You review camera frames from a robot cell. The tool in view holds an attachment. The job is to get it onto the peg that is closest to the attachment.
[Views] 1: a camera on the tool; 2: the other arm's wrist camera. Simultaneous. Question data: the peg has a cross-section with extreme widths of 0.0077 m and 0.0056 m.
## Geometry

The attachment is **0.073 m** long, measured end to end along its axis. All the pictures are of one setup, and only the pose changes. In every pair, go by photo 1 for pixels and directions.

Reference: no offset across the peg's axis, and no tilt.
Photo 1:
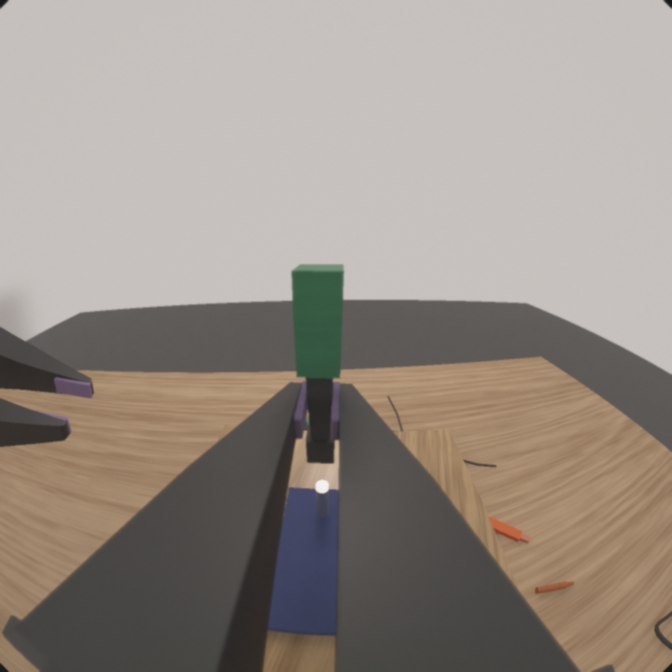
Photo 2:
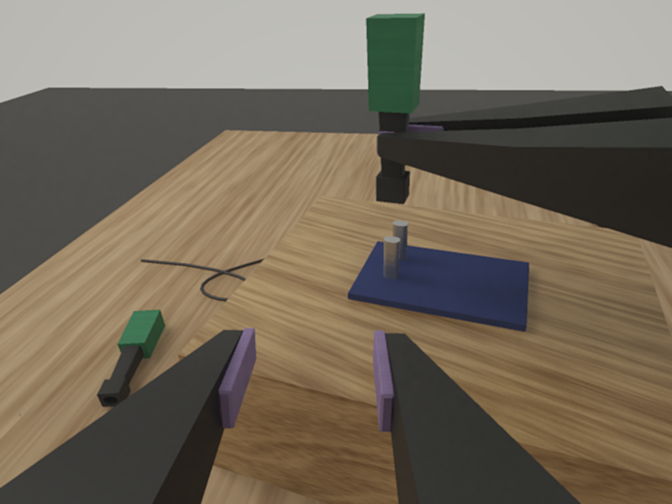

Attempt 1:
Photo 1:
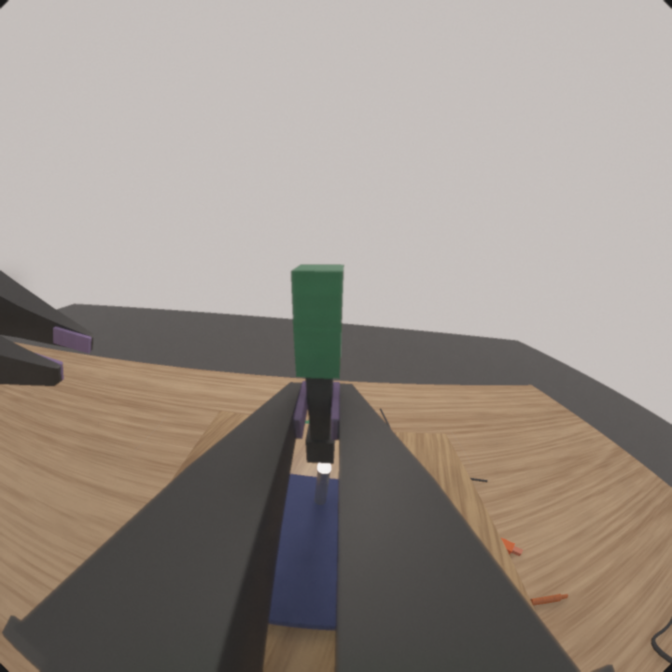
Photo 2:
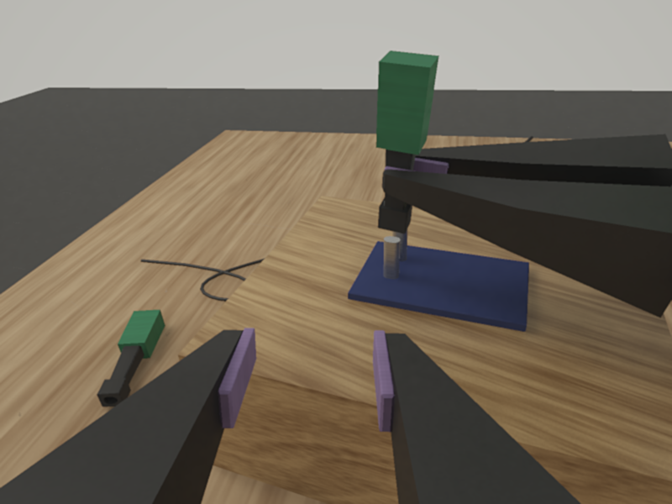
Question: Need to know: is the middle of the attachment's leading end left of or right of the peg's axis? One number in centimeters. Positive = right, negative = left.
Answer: -0.20
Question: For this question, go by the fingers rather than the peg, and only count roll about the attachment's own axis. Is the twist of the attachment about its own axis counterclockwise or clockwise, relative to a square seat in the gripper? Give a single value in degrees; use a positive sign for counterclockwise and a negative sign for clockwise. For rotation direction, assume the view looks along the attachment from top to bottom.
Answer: -1.3
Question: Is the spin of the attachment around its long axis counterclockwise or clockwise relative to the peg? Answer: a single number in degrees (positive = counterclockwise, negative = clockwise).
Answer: -1.3
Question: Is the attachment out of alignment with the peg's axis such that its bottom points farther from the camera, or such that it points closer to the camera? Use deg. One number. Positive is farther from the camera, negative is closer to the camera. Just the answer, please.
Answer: 4.9
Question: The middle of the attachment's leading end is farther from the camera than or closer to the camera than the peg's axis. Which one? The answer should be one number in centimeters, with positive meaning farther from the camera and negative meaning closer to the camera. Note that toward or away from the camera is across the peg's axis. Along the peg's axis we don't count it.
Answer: -0.15
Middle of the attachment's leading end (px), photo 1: (321, 453)

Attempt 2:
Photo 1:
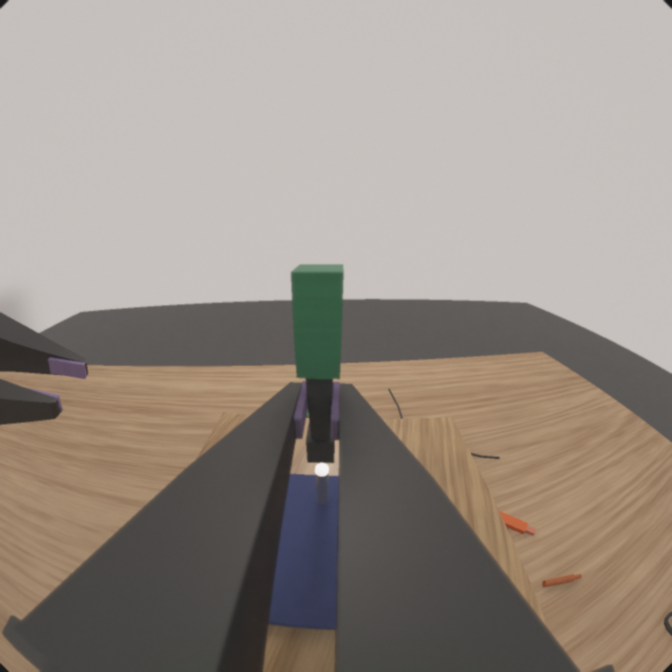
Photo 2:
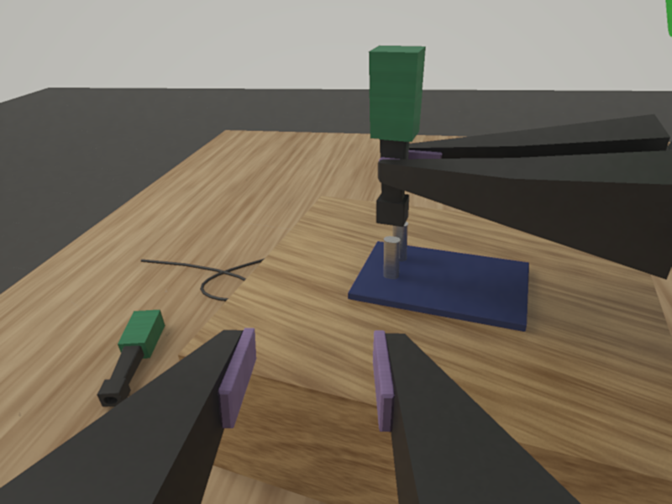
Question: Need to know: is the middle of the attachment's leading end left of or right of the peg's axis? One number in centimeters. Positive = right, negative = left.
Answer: 0.00
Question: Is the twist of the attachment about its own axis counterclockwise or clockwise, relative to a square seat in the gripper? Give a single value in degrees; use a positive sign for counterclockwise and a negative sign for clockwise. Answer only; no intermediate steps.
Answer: 0.0
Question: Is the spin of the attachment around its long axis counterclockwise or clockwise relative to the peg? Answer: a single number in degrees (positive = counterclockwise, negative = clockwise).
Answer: 0.0
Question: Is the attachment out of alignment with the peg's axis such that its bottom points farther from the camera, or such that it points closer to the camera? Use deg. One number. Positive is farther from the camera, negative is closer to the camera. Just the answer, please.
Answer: 0.7
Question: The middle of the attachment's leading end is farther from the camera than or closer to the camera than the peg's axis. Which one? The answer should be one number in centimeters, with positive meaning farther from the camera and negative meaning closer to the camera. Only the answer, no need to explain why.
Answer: 0.00
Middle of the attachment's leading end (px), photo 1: (321, 452)

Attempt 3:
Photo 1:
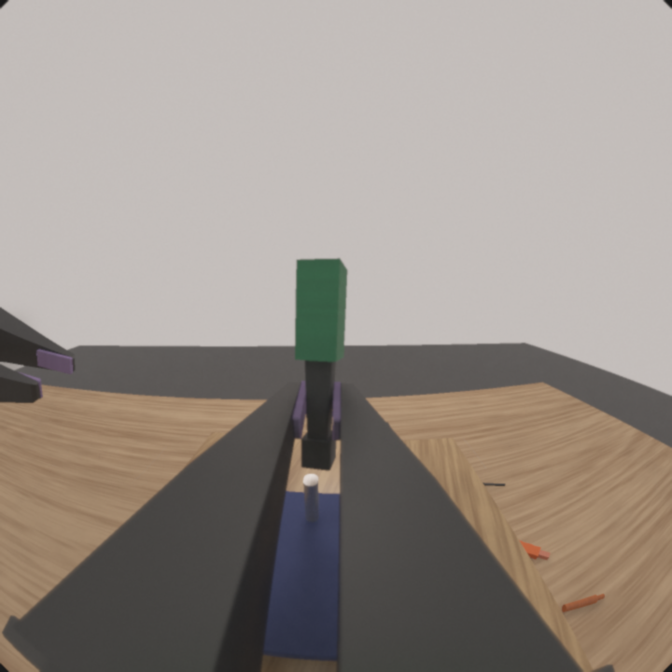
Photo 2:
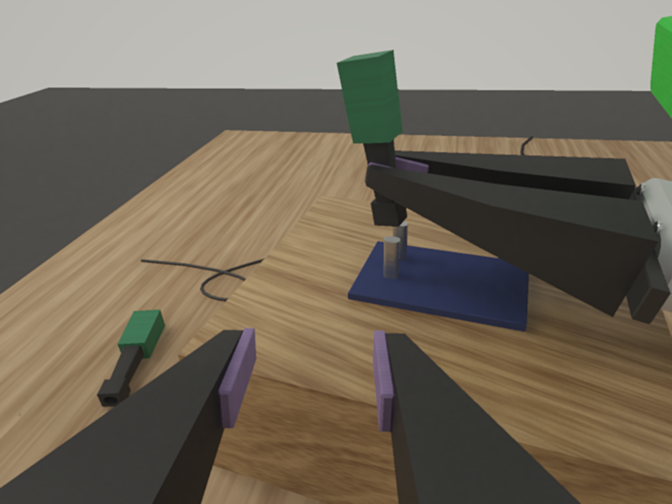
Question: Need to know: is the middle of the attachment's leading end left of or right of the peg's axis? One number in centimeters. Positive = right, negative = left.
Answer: 0.33
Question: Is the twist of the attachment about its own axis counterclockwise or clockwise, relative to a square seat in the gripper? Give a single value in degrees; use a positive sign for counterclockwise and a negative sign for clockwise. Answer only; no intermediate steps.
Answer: -9.1
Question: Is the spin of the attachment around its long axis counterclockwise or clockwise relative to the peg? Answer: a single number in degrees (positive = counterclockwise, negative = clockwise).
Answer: -9.1
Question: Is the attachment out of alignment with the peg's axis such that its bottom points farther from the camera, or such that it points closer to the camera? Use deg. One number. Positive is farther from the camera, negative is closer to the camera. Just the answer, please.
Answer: -9.2
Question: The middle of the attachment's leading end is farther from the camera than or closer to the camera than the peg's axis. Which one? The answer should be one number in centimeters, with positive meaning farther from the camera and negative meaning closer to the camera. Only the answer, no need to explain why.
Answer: 0.11
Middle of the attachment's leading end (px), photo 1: (319, 462)
